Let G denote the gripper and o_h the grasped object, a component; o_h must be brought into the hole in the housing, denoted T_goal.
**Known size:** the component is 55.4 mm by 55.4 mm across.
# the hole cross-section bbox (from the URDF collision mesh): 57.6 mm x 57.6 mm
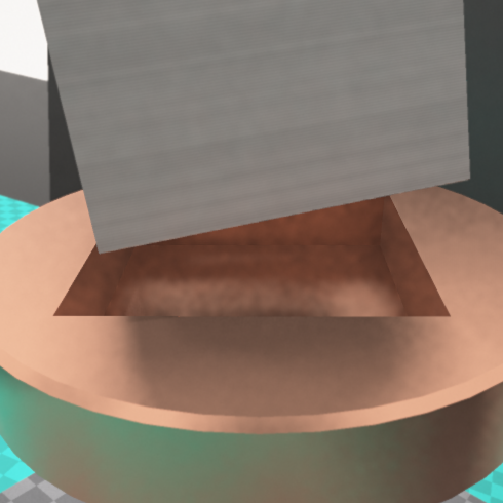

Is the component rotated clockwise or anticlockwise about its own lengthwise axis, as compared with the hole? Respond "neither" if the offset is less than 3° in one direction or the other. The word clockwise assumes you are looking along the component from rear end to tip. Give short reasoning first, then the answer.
Across its tip, its midline runs from [101, 217] to [393, 161]
Matched to the hole, that would run from [106, 209] to [404, 165]
So it's rolled about 14° anticlockwise
Final answer: anticlockwise
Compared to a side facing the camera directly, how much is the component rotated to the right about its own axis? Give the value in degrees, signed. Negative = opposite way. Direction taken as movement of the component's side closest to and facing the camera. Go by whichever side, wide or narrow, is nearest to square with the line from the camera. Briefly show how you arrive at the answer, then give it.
Across its tip, its midline runs from [101, 217] to [393, 161]
Square to the camera, that would run from [104, 211] to [402, 164]
So it's rolled about 11° to the right
Final answer: 11
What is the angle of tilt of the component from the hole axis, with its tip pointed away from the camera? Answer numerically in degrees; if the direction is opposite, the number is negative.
-9
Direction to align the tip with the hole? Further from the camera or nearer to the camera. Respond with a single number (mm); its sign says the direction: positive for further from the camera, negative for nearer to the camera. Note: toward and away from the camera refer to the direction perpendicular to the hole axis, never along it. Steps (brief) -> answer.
Tip at [252, 188], hole at [254, 237]
Gap along the axis ≈ 8.3 mm
Pushed straight in, it lands at [253, 230]
Its miss has a component of 7.7 px further from the camera
Scale that way ≈ 2.07 px/mm
Offset = 7.7 / 2.07 = 3.7 mm
Final answer: -3.7
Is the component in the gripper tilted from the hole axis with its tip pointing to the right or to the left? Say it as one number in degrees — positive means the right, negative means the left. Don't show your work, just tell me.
8
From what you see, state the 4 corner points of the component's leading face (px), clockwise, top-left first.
[103, 194], [343, 149], [470, 179], [98, 254]
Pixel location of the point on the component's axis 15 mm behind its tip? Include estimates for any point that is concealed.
[239, 103]
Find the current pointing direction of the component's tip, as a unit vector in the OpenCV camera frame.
[0.15, 0.93, 0.33]
